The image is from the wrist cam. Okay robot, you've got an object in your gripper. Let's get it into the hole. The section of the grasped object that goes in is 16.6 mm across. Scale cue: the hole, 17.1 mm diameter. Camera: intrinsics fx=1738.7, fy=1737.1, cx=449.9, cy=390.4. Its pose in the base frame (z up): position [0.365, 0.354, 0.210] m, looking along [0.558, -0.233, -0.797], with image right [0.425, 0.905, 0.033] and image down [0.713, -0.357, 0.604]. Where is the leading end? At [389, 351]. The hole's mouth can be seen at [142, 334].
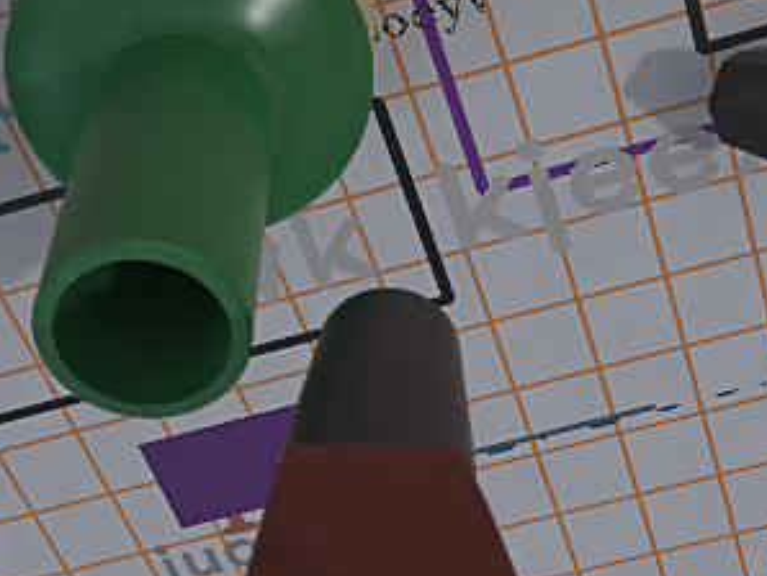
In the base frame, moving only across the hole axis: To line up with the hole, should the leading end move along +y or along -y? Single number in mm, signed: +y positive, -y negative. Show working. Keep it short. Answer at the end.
Move right ≈ -23.5 mm, along [0.54, 0.84, 0.00]
Move to the far side ≈ 1.5 mm, along [0.84, -0.54, 0.00]
y: -23.5 × 0.84 + 1.5 × -0.54 = -20.5 mm
Answer: -20.5

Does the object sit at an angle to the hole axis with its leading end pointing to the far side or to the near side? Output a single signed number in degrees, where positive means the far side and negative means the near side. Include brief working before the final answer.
If it were straight, the object would be seen about 36° from end-on
It's seen about 27° from end-on
Its back end leans 36 - 27 = 9° to the near side, so its leading end points to the far side
Answer: 9

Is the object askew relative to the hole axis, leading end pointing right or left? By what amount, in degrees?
right, 4 degrees

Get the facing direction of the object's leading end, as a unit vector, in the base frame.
[0.15, -0.02, -0.99]

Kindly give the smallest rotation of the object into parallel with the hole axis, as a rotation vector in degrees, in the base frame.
[1, 9, 0]

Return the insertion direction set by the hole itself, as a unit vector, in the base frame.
[0.00, 0.00, -1.00]

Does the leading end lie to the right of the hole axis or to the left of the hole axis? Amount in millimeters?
right, 23.5 mm

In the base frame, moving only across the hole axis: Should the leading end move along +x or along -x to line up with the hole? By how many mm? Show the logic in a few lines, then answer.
Move right ≈ -23.5 mm, along [0.54, 0.84, 0.00]
Move to the far side ≈ 1.5 mm, along [0.84, -0.54, 0.00]
x: -23.5 × 0.54 + 1.5 × 0.84 = -11.4 mm
Answer: -x, 11.4 mm
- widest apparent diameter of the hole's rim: 181 px
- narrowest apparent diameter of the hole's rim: 144 px
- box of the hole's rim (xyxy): [52, 259, 231, 405]
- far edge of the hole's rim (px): [139, 404]
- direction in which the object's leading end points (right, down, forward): [0.01, -0.48, 0.88]
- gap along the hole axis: 1.2 mm
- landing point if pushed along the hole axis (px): [389, 344]
